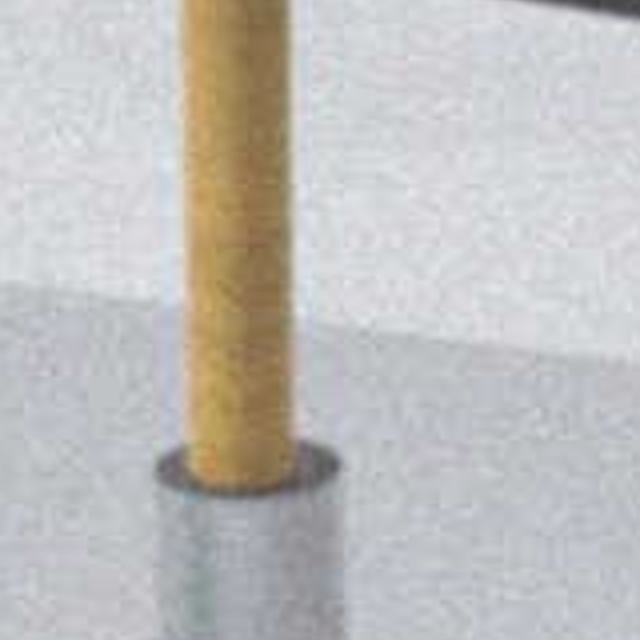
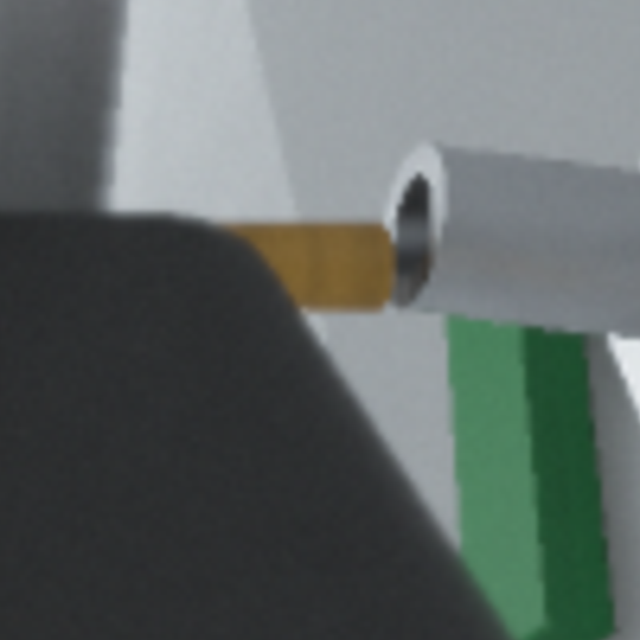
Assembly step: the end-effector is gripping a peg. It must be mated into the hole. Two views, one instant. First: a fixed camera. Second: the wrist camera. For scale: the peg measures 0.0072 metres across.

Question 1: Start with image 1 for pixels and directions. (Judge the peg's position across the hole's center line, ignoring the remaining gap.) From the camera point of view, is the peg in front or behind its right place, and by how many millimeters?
In front, 4 mm
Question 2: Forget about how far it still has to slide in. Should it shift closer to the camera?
No
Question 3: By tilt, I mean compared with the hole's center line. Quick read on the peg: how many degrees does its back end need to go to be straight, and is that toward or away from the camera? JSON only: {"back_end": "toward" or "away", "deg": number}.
{"back_end": "away", "deg": 6.8}
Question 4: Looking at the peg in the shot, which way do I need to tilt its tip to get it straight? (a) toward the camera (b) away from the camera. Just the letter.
a
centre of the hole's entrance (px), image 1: [248, 466]
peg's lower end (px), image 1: [241, 461]
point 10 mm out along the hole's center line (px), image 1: [243, 327]
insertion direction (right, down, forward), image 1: [0.02, 0.92, 0.39]
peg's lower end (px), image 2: [378, 266]
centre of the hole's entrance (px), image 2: [411, 226]
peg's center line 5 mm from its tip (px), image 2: [314, 266]
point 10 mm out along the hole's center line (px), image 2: [283, 210]
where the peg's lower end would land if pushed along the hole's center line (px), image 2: [400, 269]
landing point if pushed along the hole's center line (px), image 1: [242, 485]
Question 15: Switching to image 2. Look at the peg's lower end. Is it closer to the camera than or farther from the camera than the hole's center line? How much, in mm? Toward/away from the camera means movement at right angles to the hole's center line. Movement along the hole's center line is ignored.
1 mm farther
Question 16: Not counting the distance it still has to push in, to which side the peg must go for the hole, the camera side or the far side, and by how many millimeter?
To the camera side, 1 mm.
